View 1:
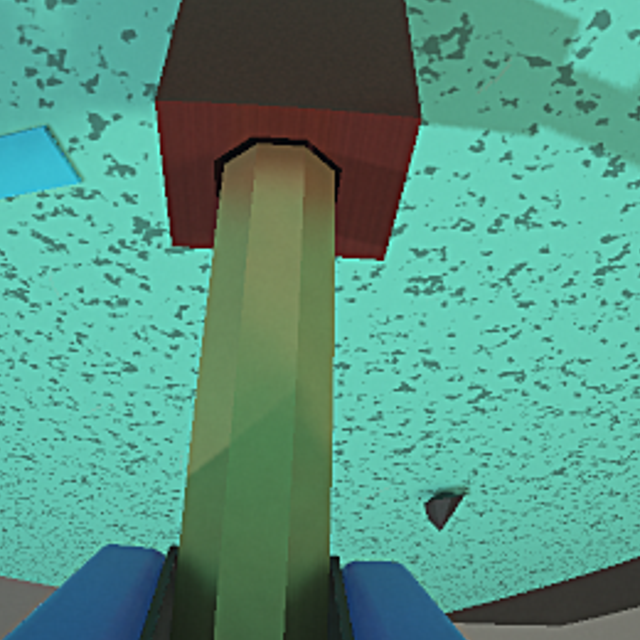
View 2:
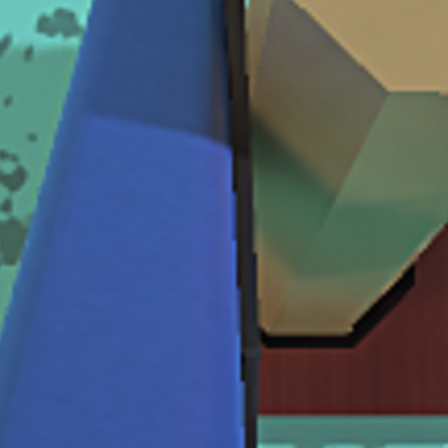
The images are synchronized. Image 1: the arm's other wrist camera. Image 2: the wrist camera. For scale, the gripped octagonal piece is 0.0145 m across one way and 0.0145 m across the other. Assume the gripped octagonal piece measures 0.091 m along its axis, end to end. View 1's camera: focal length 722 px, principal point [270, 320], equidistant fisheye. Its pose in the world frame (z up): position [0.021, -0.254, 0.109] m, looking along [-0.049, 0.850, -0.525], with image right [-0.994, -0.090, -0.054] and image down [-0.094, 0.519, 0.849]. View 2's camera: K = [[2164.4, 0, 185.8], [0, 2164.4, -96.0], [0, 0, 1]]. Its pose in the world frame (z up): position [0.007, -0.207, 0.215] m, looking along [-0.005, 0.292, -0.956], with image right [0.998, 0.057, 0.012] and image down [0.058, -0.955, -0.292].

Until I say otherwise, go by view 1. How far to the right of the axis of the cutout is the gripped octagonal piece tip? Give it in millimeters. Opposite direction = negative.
0

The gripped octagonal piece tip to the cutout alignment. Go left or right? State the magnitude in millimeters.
0 mm

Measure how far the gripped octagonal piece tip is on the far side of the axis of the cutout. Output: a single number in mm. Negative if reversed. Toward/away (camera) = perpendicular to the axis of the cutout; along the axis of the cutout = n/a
0
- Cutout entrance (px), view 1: [276, 182]
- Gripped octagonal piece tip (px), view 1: [278, 183]
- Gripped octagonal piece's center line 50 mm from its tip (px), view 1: [253, 563]
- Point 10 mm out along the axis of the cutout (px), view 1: [272, 241]
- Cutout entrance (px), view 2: [308, 240]
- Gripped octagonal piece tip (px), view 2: [305, 240]
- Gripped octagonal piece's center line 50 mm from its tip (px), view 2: [363, 116]
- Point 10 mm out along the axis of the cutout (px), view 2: [317, 221]
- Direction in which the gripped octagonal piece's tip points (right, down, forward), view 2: [-0.01, 0.29, 0.96]
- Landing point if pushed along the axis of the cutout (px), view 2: [305, 240]
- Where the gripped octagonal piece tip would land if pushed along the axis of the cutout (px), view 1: [278, 182]

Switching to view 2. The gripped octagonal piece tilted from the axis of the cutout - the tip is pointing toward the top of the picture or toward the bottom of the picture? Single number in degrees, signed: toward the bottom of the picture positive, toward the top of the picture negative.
0

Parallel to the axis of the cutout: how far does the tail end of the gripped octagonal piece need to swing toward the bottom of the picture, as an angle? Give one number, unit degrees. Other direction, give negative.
0
